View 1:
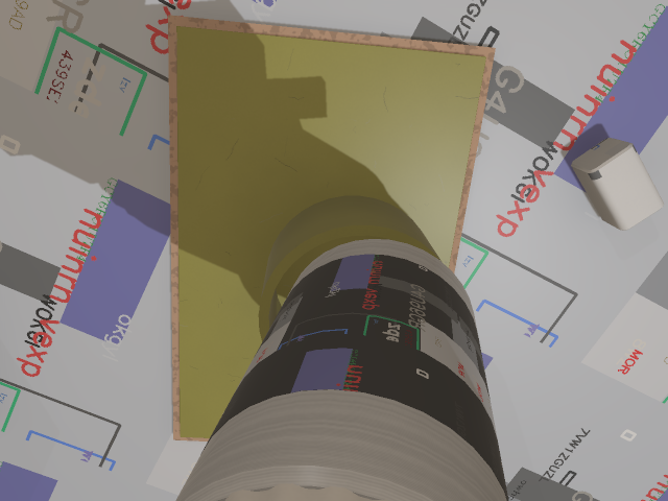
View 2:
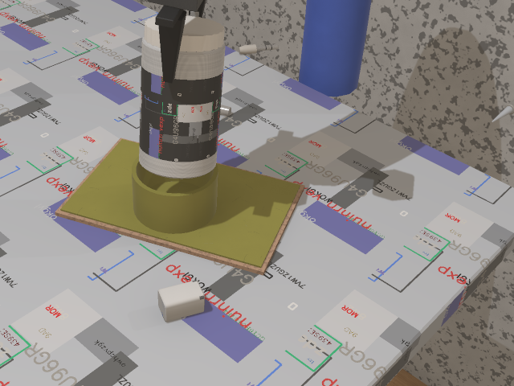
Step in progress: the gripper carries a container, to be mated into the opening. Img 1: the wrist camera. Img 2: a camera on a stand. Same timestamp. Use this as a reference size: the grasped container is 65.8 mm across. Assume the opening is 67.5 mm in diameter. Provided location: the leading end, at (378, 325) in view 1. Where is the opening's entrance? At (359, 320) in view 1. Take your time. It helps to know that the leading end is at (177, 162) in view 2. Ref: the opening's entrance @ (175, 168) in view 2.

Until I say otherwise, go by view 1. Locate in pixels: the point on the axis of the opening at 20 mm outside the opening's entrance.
(364, 348)
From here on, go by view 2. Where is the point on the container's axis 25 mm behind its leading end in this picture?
(179, 135)
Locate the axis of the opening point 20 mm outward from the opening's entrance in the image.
(174, 150)
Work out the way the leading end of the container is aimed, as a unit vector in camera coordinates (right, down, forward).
[-0.10, 0.89, 0.45]
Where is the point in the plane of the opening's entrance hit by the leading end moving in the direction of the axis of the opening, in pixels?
(177, 173)
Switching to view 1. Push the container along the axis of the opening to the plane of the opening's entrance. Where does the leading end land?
(374, 310)
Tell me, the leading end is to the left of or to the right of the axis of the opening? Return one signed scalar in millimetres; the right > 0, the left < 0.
6.4
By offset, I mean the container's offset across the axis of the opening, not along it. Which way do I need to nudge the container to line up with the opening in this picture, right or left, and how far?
Left, 6.4 mm
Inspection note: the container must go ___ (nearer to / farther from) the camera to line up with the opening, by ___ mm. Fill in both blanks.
Farther from, 2.9 mm
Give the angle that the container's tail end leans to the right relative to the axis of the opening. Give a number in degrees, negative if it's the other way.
-12
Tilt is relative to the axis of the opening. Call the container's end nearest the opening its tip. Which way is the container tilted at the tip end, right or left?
Right
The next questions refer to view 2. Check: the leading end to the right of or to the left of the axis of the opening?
right
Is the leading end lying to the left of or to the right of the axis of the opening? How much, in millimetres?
2.3 mm right
